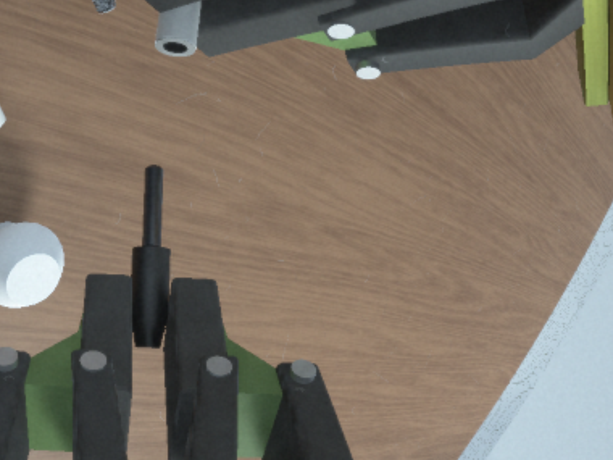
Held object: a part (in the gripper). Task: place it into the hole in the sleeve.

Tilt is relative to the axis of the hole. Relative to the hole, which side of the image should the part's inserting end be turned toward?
Right

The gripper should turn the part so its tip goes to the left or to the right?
So the tip goes to the right.

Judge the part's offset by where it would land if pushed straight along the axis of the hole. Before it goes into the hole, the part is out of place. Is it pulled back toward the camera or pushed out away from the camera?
Pushed out

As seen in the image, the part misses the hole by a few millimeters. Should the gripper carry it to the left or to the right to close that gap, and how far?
To the right, 1 mm
